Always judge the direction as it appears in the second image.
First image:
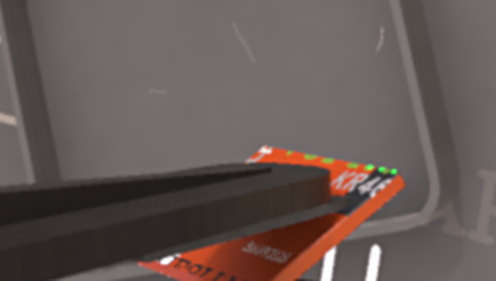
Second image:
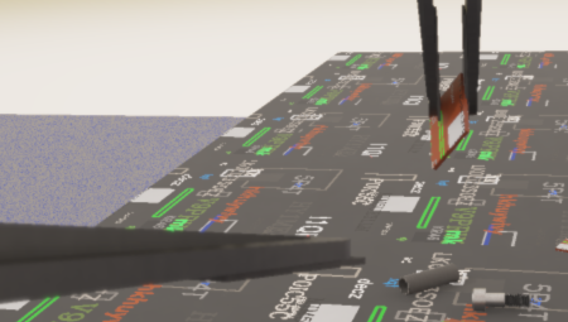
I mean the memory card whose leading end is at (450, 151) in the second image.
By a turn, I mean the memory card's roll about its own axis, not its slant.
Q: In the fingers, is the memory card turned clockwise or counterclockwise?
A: Clockwise
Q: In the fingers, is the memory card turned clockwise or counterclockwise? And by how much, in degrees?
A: Clockwise, 31.7°
